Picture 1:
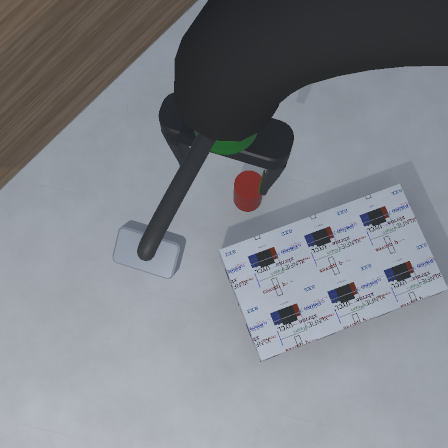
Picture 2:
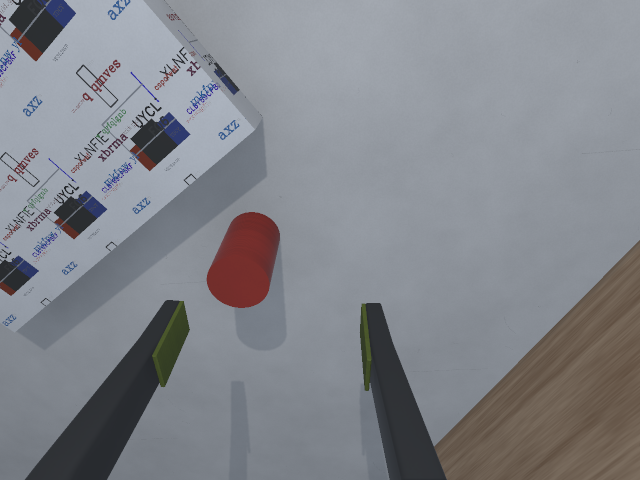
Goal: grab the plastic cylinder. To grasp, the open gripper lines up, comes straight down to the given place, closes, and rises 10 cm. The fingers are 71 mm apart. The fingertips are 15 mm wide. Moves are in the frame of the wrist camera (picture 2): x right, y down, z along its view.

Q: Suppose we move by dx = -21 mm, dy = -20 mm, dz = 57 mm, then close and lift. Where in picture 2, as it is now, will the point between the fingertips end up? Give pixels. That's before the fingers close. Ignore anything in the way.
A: [247, 260]

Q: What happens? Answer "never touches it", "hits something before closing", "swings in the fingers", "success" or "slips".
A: success

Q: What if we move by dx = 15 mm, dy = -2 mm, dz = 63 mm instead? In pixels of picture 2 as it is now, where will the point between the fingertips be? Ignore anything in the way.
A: [313, 292]

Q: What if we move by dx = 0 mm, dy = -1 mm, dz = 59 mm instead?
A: [285, 294]

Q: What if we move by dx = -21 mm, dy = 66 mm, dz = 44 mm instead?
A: [242, 428]

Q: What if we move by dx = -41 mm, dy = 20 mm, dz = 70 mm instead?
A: [216, 329]
